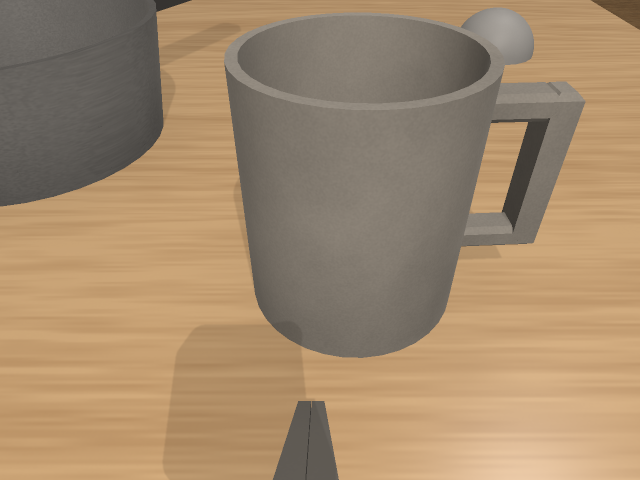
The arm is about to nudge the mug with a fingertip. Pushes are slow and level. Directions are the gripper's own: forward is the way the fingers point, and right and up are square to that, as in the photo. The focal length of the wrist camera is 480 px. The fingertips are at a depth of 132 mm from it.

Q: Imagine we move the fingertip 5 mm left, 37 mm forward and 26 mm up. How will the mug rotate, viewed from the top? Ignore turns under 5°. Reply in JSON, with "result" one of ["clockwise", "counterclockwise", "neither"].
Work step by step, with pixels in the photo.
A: The push goes from (311, 416) to (298, 296).
In the photo, it goes mostly up.
The center of mass is at (372, 199). Projected to the push's height, it's at (368, 255).
The push's line passes left of the center of mass.
Pushing up, left of the center of mass, turns it clockwise.
Answer: {"result": "clockwise"}
